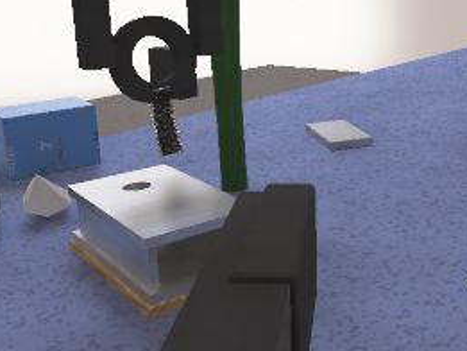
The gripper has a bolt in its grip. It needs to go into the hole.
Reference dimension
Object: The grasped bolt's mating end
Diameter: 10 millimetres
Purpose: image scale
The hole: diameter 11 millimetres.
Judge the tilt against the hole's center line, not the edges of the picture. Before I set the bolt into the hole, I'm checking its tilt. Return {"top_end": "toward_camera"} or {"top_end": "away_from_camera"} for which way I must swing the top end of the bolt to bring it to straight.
{"top_end": "toward_camera"}

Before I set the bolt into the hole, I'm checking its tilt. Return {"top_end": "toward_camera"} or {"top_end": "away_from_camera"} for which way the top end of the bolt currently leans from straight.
{"top_end": "away_from_camera"}

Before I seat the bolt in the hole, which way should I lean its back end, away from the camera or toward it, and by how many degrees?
Toward the camera, by 7.8 degrees.

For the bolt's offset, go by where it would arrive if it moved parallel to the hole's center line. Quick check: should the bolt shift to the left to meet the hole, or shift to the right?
It should shift to the left.

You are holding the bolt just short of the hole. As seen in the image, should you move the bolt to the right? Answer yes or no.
No

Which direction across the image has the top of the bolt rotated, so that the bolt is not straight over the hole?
Left

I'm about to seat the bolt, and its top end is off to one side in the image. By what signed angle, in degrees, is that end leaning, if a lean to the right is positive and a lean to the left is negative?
-5.3°

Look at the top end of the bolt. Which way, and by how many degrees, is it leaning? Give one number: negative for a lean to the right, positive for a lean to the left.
+5.3°
